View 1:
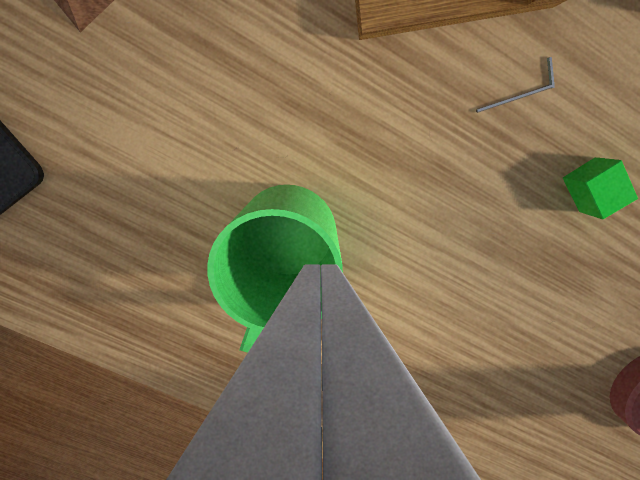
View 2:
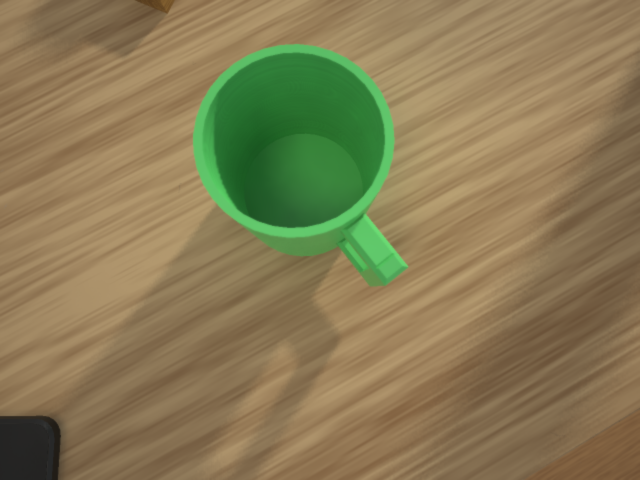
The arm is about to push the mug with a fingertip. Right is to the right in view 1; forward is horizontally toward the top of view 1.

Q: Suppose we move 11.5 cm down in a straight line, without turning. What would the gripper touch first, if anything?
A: The mug
